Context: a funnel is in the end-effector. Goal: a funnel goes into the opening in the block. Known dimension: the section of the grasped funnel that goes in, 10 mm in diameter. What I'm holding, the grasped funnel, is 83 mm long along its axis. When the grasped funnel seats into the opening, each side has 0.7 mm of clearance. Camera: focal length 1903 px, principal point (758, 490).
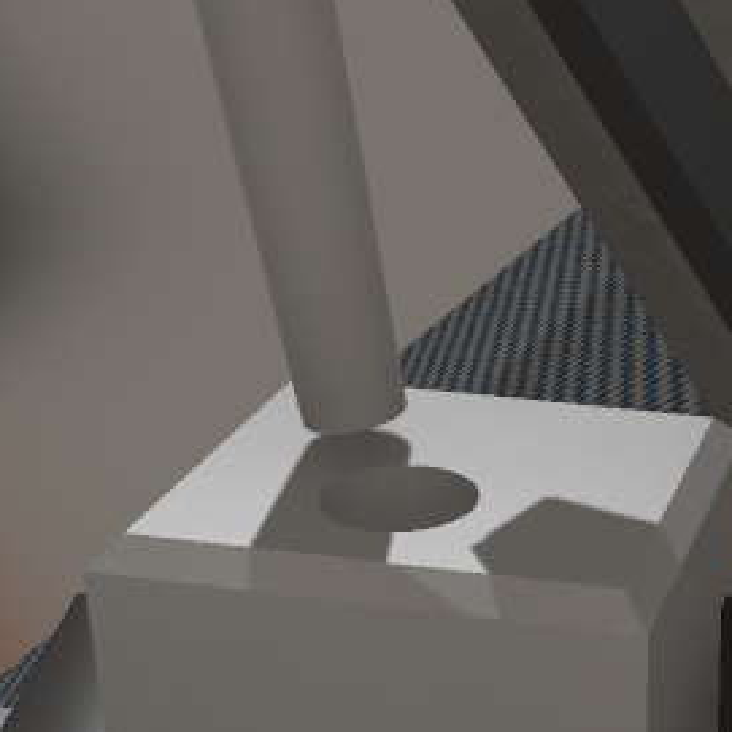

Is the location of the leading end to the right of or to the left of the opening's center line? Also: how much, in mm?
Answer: Left, 2.9 mm

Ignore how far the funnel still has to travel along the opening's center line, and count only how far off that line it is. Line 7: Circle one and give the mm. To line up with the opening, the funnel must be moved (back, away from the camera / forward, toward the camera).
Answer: Forward, toward the camera, 10.6 mm

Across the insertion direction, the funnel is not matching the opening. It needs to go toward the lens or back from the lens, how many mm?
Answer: Toward the lens, 10.6 mm.

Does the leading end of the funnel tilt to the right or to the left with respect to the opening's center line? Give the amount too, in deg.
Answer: Right, 8°

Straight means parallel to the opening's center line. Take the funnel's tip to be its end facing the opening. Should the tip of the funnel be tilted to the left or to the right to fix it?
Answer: The tip should be tilted to the left.

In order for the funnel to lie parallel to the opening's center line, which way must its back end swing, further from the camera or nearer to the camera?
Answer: Nearer
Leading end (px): (355, 413)
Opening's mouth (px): (400, 497)
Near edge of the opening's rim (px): (402, 532)
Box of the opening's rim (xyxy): [319, 465, 479, 532]
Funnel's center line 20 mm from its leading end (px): (299, 158)
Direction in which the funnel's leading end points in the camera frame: [0.11, 0.90, 0.42]
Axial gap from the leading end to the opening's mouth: 2.4 mm
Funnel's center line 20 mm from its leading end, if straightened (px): (339, 157)
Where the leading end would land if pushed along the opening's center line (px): (356, 441)
